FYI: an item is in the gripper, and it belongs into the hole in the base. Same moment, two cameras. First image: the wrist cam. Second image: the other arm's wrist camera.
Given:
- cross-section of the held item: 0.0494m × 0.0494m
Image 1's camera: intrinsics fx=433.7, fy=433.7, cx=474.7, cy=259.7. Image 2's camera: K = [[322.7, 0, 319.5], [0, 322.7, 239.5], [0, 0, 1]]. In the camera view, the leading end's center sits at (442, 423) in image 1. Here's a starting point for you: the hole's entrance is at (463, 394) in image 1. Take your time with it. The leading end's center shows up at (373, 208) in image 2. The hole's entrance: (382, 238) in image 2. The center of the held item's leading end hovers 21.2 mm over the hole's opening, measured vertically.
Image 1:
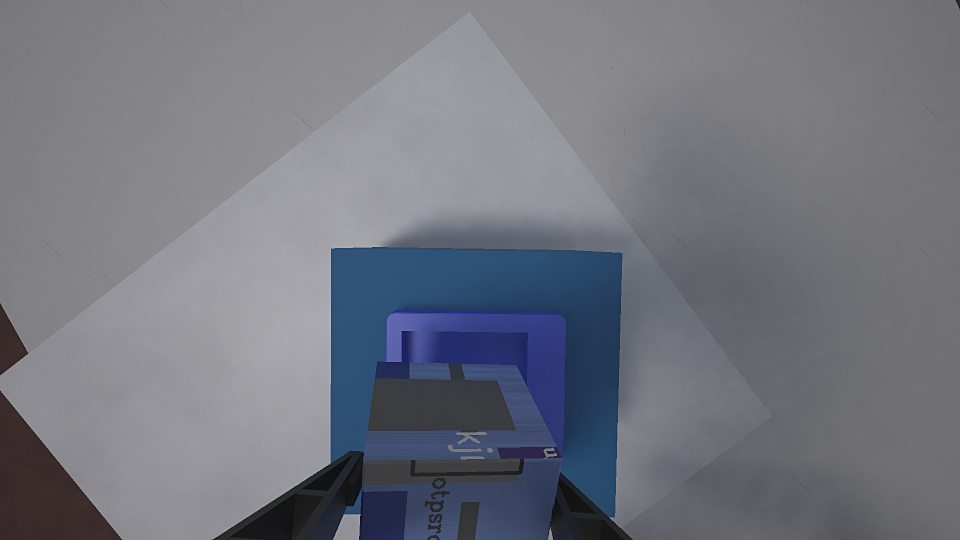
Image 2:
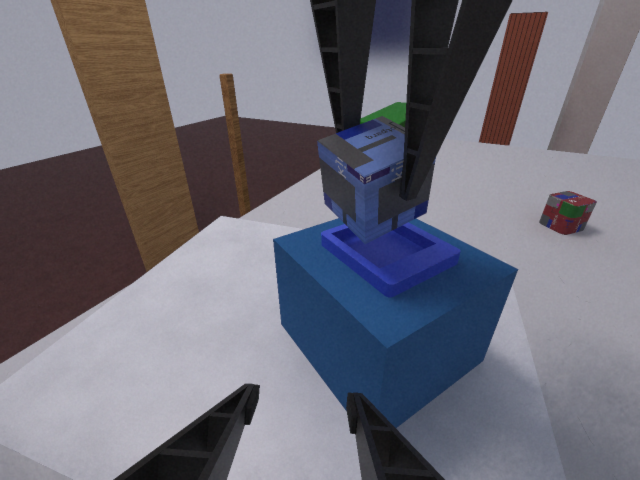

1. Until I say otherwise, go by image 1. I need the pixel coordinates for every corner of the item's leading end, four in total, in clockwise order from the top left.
(378, 362), (514, 365), (498, 478), (371, 480)

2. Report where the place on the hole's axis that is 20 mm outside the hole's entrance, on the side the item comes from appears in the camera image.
(462, 412)

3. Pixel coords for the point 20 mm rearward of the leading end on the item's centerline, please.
(447, 461)

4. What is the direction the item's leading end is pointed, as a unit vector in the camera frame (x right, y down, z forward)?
[-0.15, -0.25, 0.96]

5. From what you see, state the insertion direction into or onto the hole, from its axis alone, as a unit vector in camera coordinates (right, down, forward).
[-0.01, -0.04, 1.00]

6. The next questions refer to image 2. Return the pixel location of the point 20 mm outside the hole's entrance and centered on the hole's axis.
(384, 213)

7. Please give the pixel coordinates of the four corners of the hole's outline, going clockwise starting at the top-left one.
(331, 233), (384, 215), (436, 243), (379, 268)

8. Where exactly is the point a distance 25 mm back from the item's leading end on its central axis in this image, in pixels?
(374, 178)

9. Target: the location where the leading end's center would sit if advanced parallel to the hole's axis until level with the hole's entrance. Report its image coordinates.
(371, 235)

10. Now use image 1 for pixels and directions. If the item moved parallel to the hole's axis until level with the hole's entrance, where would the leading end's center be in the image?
(445, 402)

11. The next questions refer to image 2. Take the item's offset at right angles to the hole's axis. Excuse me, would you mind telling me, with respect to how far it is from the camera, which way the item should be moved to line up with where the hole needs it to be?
Nearer the camera

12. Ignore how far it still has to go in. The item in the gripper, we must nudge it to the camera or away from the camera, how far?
To the camera, 2.7 mm.

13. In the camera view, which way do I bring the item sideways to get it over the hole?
To the right

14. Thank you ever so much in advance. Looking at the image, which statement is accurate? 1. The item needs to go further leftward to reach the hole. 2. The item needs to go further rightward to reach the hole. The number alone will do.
2

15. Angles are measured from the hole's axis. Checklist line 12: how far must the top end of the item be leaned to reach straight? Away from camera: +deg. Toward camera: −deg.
15°

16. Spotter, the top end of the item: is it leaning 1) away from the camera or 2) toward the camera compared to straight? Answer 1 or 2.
2

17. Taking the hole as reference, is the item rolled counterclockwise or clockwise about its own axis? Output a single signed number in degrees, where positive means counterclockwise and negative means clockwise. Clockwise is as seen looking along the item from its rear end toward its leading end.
-4

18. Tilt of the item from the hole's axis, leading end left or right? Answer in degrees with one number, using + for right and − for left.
3

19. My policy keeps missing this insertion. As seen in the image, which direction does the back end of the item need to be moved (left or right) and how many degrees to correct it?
Right, 3 degrees

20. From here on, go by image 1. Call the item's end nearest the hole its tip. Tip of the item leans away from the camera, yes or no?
No
